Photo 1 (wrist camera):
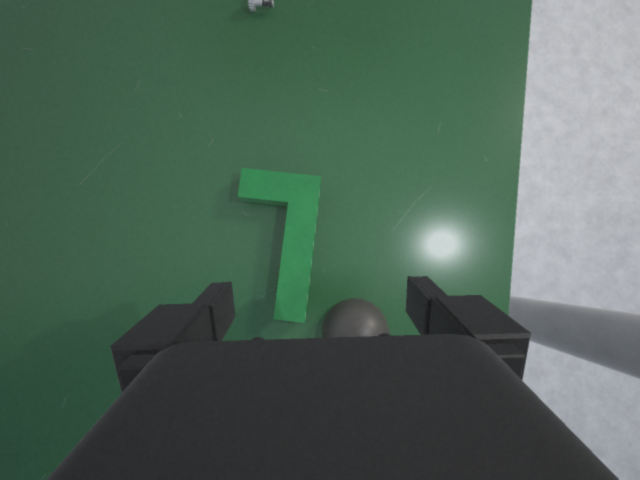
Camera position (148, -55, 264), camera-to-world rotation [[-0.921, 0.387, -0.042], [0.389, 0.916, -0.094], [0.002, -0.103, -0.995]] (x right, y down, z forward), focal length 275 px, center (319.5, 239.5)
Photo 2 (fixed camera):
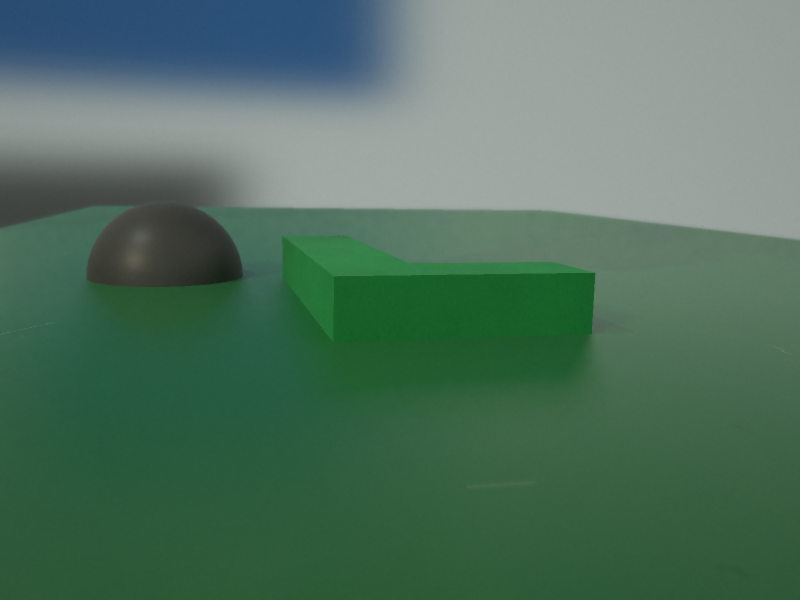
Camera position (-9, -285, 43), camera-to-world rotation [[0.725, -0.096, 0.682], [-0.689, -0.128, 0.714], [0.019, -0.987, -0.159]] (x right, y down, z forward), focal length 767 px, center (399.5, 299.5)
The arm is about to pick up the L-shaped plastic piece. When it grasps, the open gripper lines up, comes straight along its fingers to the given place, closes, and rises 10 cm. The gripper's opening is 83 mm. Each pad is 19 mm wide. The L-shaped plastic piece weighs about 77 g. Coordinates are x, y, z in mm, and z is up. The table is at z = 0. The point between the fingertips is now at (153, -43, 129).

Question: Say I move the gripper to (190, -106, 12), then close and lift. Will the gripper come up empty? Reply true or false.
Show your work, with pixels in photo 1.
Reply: Open fingertips: (210, 235) and (300, 233)
Their height above the table: 12 mm
Way in: a finger hits the L-shaped plastic piece at (301, 245).
Answer: true
